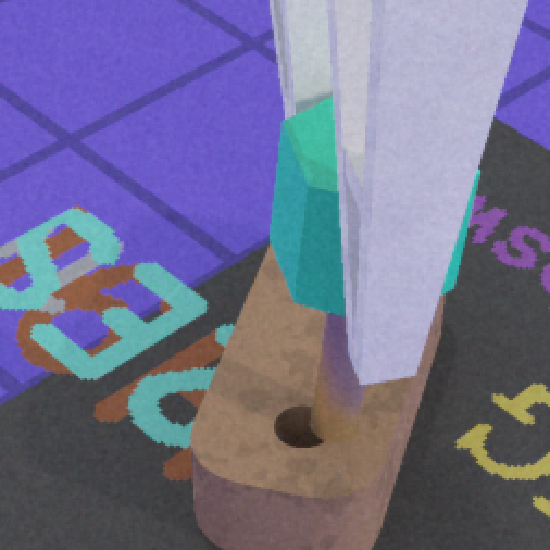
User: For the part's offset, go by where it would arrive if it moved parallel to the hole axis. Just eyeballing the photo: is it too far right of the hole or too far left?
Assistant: It's too far right.
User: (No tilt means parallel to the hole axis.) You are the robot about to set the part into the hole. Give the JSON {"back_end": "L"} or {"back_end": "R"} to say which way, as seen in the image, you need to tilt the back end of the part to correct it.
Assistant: {"back_end": "L"}
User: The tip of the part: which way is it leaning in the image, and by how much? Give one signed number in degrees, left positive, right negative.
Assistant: 5°
